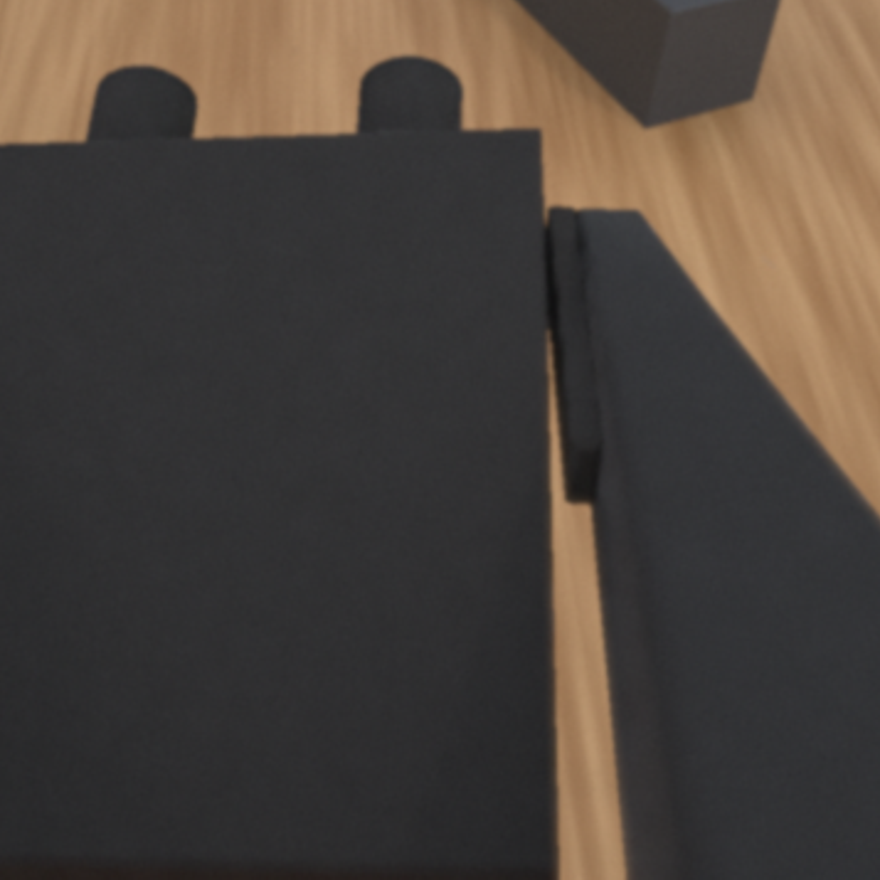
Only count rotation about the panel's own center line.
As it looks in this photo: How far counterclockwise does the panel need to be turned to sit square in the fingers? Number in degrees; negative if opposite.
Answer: -6
